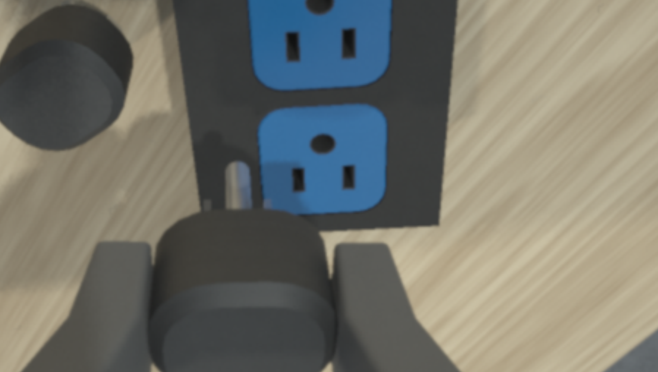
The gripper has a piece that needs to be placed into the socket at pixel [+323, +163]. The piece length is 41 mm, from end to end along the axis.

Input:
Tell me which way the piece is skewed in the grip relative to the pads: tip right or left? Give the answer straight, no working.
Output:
Left
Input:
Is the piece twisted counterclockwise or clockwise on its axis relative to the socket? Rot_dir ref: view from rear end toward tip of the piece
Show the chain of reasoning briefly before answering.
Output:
Across its tip, its midline runs from (203, 191) to (271, 190)
Matched to the socket, that would run from (203, 193) to (271, 188)
So it's rolled about 4° clockwise
So: Clockwise
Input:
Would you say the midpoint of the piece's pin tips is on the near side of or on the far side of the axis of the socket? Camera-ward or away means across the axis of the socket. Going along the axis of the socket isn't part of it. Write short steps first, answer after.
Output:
Tip at (237, 191), socket at (323, 163)
Gap along the axis ≈ 28.2 mm
Pushed straight in, it lands at (238, 114)
Its miss has a component of 53.1 px to the near side
Scale that way ≈ 3.28 px/mm
Offset = 53.1 / 3.28 = 16.2 mm
So: Near side
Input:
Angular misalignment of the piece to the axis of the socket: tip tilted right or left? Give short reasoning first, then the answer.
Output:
Tip at (237, 191)
30 mm back along its center line: (242, 301)
If it were straight, that would be at (235, 300)
The difference has a component of 6.4 px right
At about 5.6 px/mm, that's 6.4 / 5.6 = 1.1 mm
Its rear end leans asin(1.1 / 30) = 2° that way, so its tip points left
So: Left
